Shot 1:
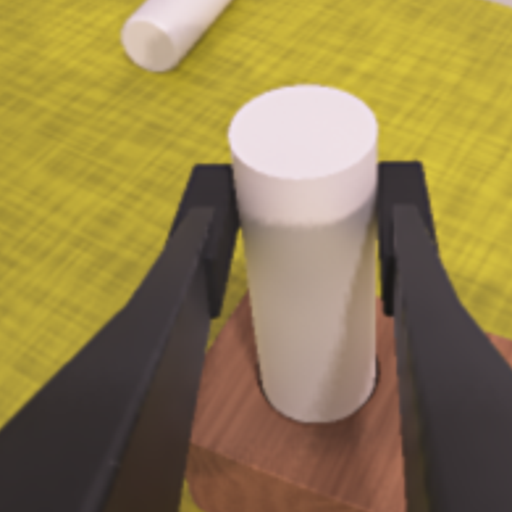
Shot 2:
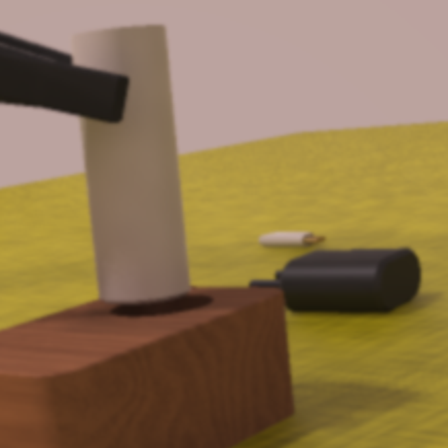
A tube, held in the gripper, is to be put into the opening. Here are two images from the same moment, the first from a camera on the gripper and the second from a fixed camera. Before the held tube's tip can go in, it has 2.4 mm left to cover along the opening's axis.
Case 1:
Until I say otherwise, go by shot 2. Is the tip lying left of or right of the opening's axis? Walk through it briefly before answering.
Tip at (145, 297), opening at (161, 305)
Gap along the axis ≈ 2.4 mm
Pushed straight in, it lands at (146, 306)
Its miss has a component of 15.6 px left
Scale that way ≈ 4.02 px/mm
Offset = 15.6 / 4.02 = 3.9 mm
So: left

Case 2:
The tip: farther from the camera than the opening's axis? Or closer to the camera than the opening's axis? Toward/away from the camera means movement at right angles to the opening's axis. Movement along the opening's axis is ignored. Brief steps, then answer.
Shot 2: tip at (145, 297), opening at (161, 305)
Shot 1: tip at (318, 378), opening at (317, 369)
Let g be the gap along the axis, d the offset away from shot 2's camera, and s the offset to the right in shot 2
s ≈ -3.9 mm
In shot 2 it looks 2.6 mm out along the axis: 0.98 g + 0.18 d = 2.6
In shot 1 it looks 0.1 mm across the axis (right is positive): -0.96 d - 0.27 s = 0.1
Solving: g = 2.5 mm, d = 1.0 mm
So: farther

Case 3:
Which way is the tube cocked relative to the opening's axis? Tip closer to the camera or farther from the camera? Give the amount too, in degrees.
closer, 2°

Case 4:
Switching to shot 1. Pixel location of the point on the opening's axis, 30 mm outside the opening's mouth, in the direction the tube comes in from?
(316, 273)

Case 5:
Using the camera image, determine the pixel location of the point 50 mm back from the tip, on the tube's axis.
(306, 197)

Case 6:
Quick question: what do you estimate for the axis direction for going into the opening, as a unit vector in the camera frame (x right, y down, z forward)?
[-0.02, 0.73, 0.68]

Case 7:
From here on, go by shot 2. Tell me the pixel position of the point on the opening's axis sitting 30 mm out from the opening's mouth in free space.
(147, 184)

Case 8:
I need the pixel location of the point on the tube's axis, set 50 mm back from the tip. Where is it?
(124, 92)

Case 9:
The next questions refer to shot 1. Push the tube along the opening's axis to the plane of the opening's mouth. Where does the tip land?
(318, 385)

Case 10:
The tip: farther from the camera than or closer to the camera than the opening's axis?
closer

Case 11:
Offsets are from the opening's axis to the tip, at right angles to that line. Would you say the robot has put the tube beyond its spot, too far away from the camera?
No
